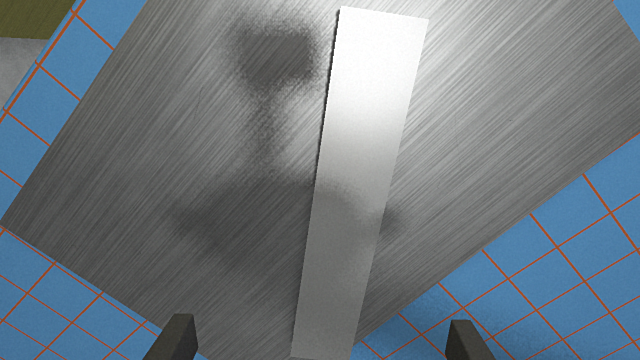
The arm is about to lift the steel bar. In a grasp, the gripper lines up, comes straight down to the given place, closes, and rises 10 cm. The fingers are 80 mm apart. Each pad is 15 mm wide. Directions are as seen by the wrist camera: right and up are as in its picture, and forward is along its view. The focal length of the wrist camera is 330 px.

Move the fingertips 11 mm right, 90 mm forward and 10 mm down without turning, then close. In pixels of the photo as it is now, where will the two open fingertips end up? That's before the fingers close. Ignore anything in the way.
(271, 279) and (406, 281)

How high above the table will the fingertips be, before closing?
17 mm

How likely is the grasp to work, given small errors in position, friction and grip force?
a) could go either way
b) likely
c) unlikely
c
